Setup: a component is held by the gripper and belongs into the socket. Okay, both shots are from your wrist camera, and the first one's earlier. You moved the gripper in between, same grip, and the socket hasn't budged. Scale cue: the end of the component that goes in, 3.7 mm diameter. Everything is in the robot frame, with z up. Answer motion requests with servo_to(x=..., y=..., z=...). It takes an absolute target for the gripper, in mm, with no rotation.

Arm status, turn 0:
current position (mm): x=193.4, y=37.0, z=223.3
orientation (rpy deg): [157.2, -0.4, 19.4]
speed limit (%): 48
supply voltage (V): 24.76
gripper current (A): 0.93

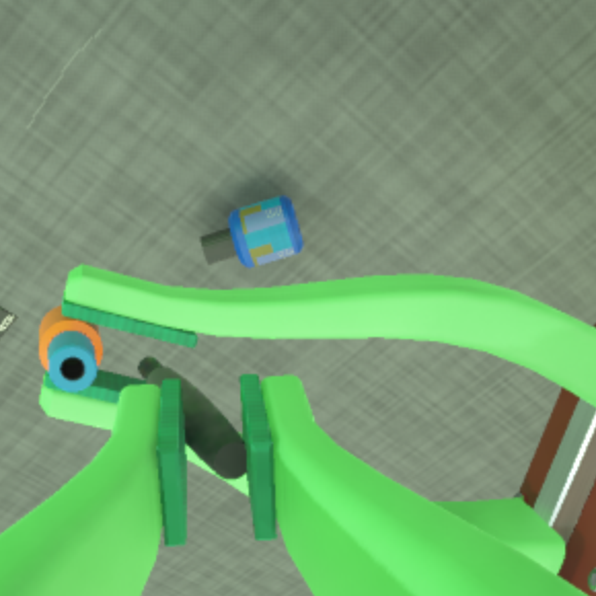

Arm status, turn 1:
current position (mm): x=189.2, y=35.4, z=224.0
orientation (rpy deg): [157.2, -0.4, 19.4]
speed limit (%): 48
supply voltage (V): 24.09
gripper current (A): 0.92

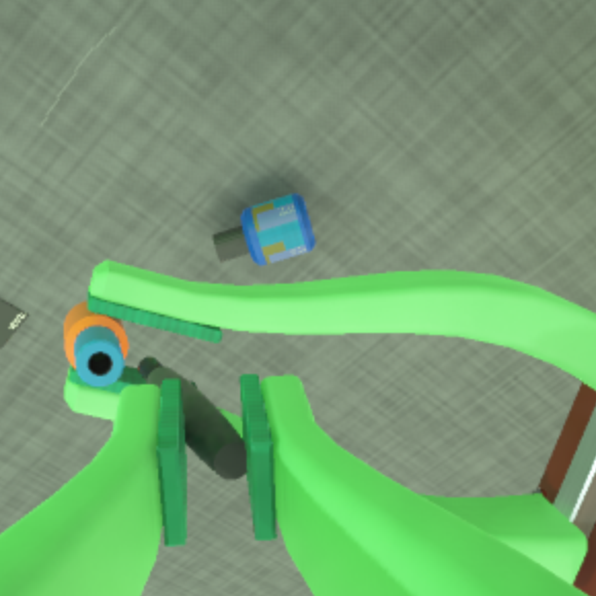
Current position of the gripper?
x=189.2, y=35.4, z=224.0
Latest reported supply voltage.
24.09 V
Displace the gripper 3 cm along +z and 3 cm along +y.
servo_to(x=189.2, y=65.4, z=254.0)
